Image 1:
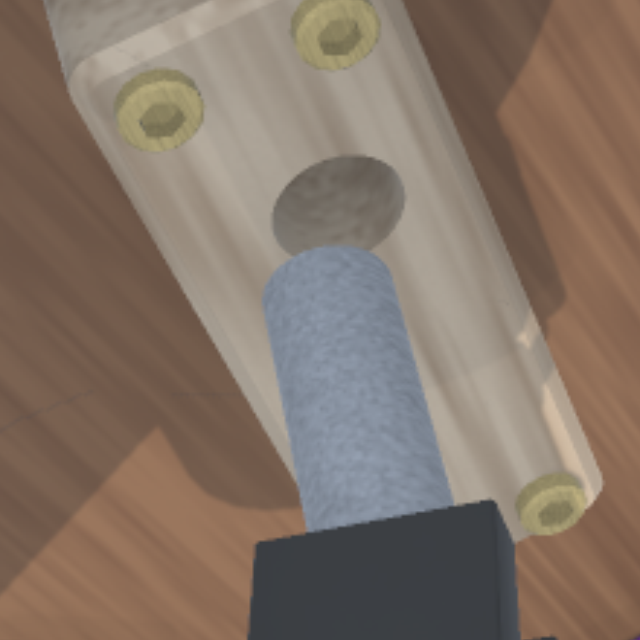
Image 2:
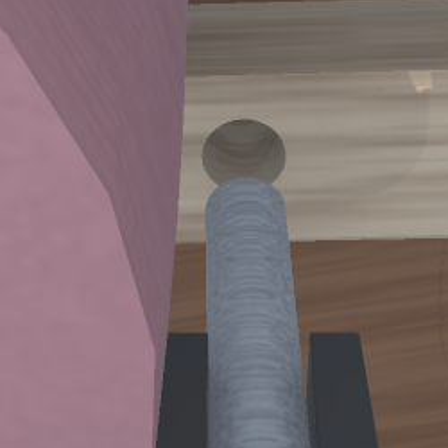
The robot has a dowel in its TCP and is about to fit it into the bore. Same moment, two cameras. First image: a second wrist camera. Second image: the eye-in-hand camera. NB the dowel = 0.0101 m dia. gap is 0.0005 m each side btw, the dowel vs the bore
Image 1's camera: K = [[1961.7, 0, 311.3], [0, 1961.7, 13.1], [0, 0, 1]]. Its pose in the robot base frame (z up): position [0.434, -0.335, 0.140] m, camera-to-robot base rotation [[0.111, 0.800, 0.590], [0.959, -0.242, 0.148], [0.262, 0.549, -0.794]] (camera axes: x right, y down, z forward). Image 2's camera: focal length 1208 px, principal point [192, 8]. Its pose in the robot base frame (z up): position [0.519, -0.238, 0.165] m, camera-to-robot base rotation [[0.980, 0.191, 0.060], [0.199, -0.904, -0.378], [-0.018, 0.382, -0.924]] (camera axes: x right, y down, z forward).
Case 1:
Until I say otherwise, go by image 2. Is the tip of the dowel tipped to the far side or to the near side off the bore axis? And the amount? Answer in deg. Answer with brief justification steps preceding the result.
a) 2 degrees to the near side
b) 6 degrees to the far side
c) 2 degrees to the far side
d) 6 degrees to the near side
If it were straight, the dowel would be seen about 32° from end-on
It's seen about 38° from end-on
Its tail end leans 38 - 32 = 6° to the far side, so its tip points to the near side
Final answer: d

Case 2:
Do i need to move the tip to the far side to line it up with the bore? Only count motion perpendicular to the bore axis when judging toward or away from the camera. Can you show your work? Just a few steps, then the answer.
Image 2: tip at [245, 210], bore at [243, 156]
Image 1: tip at [327, 293], bore at [339, 210]
Let g be the gap along the axis, d the offset away from image 2's camera, and s the offset to the right in image 2
s ≈ -0.1 mm
In image 2 it looks 6.7 mm out along the axis: 0.49 g + 0.87 d = 6.7
In image 1 it looks 5.4 mm out along the axis: 0.68 g + 0.04 d + 0.73 s = 5.4
Solving: g = 7.9 mm, d = 3.3 mm
Final answer: no

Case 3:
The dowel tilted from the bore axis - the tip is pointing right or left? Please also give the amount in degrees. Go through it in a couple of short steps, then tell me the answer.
Tip at [245, 210]
30 mm back along its center line: [255, 391]
If it were straight, that would be at [252, 366]
The difference has a component of 2.8 px right
At about 9.64 px/mm, that's 2.8 / 9.64 = 0.3 mm
Its tail end leans asin(0.3 / 30) = 1° that way, so its tip points left
Final answer: left, 1 degree
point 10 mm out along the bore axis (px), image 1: [375, 294]
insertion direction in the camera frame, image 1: [-0.26, -0.55, 0.79]
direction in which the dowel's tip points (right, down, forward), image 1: [-0.16, -0.60, 0.78]
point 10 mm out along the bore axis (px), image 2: [245, 196]
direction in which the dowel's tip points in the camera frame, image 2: [0.00, -0.48, 0.88]
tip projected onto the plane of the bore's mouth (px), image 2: [244, 178]
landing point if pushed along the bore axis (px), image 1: [301, 227]
